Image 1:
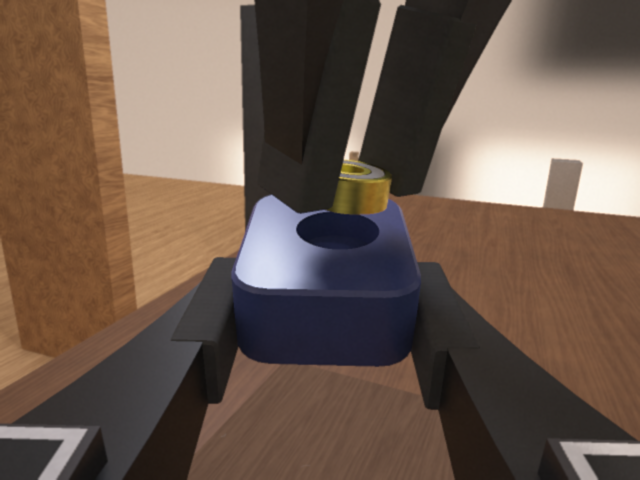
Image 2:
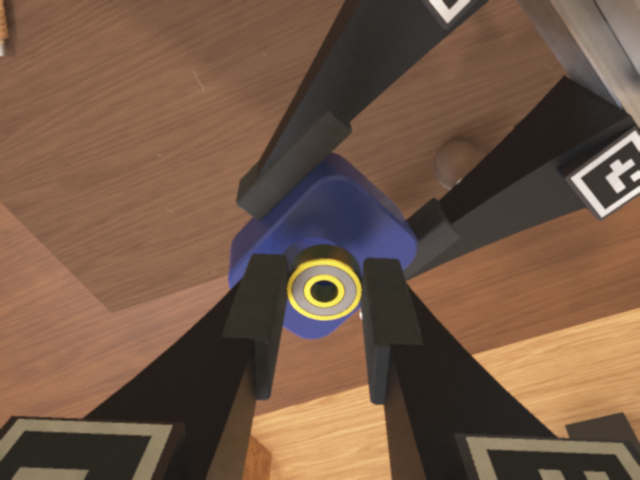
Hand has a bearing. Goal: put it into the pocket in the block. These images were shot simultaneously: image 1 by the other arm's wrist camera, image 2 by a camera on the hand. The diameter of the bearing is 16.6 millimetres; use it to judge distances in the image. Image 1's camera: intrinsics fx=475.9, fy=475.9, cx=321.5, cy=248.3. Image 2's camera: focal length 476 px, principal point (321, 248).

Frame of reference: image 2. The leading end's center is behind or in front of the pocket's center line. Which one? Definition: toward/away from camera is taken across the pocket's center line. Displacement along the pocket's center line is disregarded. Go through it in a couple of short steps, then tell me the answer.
Image 2: leading end at (324, 275), pocket at (312, 268)
Image 1: leading end at (343, 200), pocket at (337, 229)
Let g be the gap along the axis, d the offset away from image 2's camera, and s the offset to the right in image 2
s ≈ 2.5 mm
In image 2 it looks 2.1 mm out along the axis: 0.56 g + 0.83 d - 0.02 s = 2.1
In image 1 it looks 5.6 mm out along the axis: 0.89 g + 0.26 d - 0.38 s = 5.6
Solving: g = 8.2 mm, d = -3.0 mm
So: In front
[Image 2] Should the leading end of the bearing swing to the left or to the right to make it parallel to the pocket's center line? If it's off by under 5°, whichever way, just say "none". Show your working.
Leading end at (324, 275)
10 mm back along its center line: (323, 302)
If it were straight, that would be at (331, 301)
The difference has a component of 7.4 px to the left
At about 4.78 px/mm, that's 7.4 / 4.78 = 1.5 mm
Its tail end leans asin(1.5 / 10) = 9° that way, so its leading end points to the right
So: Left
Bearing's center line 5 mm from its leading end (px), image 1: (346, 174)
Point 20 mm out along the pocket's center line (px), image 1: (341, 132)
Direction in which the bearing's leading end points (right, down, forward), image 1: [-0.11, 0.92, 0.38]
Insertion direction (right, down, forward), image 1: [-0.02, 0.87, 0.49]
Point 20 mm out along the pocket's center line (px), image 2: (322, 320)
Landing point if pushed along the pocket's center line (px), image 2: (320, 256)
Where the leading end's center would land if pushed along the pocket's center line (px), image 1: (341, 237)
